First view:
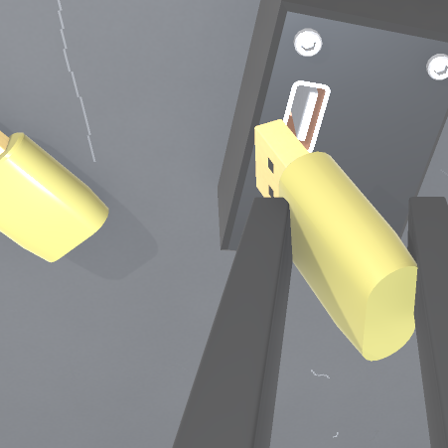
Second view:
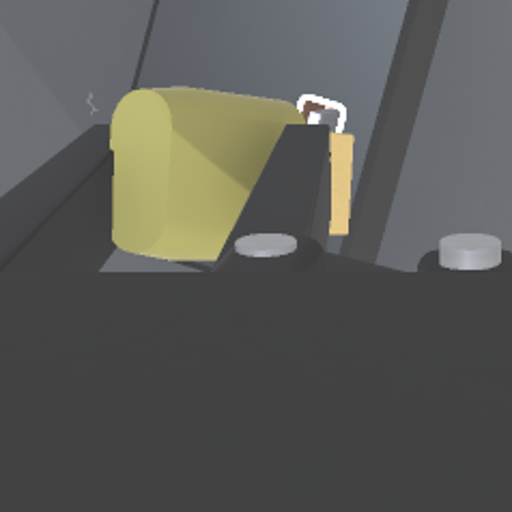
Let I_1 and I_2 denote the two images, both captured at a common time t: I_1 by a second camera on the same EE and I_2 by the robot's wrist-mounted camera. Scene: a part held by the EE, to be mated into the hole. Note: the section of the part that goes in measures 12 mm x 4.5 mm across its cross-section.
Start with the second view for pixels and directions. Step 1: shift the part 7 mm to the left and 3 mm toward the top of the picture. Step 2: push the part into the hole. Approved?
Not yet. Swing the part's tail end 20 deg to the right and 7 deg toward the bottom of the picture, pivoting on its tip. Roll it 15 deg clockwise, as seen from its tail end. Then make that move, and slide it straight in.
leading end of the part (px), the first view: (268, 152)
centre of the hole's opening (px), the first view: (303, 118)
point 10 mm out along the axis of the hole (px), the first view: (310, 149)
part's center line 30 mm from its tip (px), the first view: (369, 285)
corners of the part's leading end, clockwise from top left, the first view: (253, 125), (281, 117), (281, 178), (255, 186)
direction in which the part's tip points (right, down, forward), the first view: [-0.51, -0.55, 0.66]
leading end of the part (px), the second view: (336, 183)
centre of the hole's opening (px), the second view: (310, 150)
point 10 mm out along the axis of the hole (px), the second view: (289, 156)
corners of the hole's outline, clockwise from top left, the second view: (305, 99), (341, 110), (316, 202), (279, 191)
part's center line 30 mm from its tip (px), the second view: (172, 172)
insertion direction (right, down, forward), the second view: [0.17, -0.04, 0.98]
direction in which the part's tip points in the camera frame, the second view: [0.50, 0.08, 0.86]
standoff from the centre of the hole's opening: 14 mm
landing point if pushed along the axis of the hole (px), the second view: (363, 173)
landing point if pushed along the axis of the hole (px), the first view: (261, 107)

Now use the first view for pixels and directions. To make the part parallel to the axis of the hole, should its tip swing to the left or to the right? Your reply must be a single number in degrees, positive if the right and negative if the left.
19

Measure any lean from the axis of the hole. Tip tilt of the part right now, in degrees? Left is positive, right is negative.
+19°
